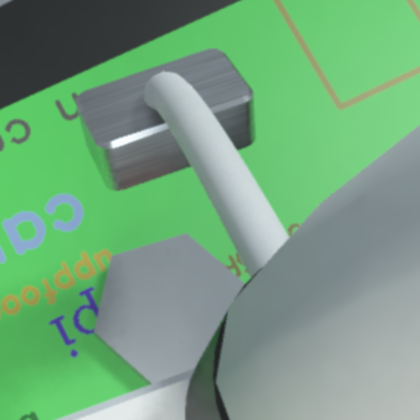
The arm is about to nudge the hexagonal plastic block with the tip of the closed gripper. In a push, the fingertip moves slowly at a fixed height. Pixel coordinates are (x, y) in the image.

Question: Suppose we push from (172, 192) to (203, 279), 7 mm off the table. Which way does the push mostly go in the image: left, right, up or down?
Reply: down

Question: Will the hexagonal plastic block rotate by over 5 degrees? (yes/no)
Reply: yes
